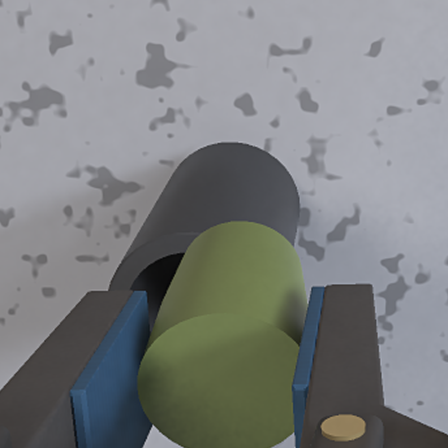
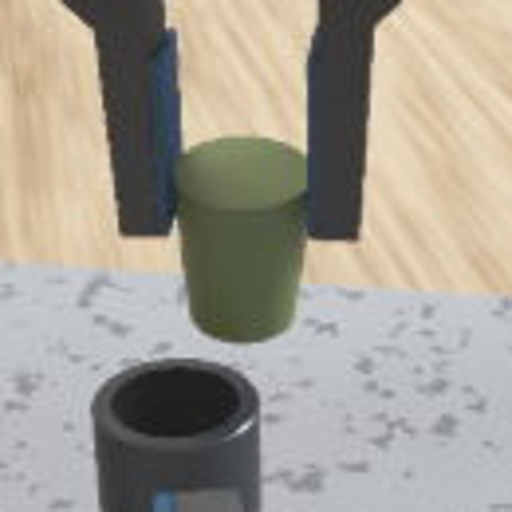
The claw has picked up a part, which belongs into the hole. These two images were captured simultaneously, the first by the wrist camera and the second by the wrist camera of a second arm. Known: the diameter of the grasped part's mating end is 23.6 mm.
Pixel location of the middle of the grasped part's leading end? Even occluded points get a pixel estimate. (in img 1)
(241, 274)
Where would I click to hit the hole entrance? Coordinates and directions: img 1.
(192, 313)
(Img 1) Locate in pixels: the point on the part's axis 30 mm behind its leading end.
(227, 382)
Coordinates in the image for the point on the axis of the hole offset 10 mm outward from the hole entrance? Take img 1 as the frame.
(183, 338)
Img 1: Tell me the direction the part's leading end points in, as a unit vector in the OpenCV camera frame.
[-0.05, -0.41, 0.91]
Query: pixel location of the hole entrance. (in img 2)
(175, 401)
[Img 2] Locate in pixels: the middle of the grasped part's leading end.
(242, 311)
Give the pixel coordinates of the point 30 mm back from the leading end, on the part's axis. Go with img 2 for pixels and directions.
(243, 177)
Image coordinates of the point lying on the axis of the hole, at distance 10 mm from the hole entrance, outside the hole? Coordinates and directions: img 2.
(172, 356)
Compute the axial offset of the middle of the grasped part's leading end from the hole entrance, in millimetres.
12.7 mm
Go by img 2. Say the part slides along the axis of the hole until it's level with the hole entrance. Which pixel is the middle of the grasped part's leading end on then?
(243, 367)
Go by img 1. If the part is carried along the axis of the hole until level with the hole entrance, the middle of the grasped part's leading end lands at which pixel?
(250, 246)
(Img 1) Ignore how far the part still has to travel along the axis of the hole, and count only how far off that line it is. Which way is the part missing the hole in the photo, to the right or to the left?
It's missing it to the right.
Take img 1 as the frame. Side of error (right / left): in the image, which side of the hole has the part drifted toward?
Right
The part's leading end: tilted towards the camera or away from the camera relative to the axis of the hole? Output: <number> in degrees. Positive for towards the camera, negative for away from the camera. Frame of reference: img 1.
6
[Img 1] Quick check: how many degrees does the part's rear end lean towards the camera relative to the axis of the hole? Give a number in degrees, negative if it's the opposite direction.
-6
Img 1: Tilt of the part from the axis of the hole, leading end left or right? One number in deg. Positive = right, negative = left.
-5
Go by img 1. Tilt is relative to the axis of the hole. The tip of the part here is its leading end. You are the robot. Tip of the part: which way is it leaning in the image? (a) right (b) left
b
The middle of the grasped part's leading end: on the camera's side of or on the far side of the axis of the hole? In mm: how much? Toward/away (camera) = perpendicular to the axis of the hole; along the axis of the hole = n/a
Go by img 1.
Camera's side, 16.4 mm
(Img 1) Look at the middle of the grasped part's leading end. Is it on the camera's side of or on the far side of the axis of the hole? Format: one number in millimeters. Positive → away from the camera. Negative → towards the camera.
-16.4
